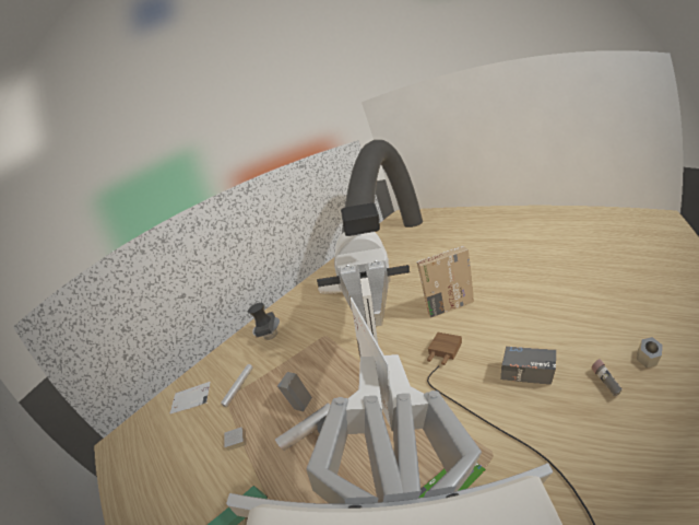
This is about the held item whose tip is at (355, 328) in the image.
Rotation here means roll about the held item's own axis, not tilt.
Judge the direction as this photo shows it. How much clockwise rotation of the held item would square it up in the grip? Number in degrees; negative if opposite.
+6

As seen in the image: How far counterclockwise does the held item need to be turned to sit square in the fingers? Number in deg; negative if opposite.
-6

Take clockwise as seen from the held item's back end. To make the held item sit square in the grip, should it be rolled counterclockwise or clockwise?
clockwise

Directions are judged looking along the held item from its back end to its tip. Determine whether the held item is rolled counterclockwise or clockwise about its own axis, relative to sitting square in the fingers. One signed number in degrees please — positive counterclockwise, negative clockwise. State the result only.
+6

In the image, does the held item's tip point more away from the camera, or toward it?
away
